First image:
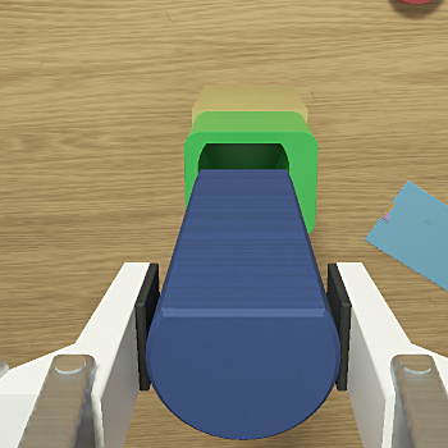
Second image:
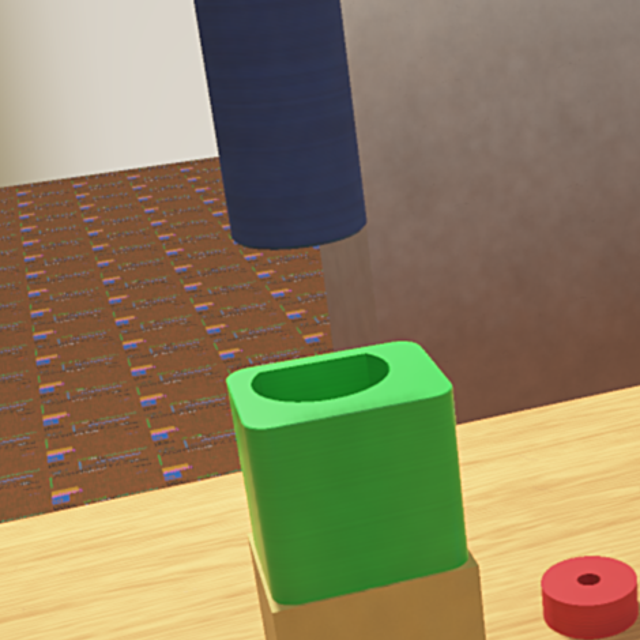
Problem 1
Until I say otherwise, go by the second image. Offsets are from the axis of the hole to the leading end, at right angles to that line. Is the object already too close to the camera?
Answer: No
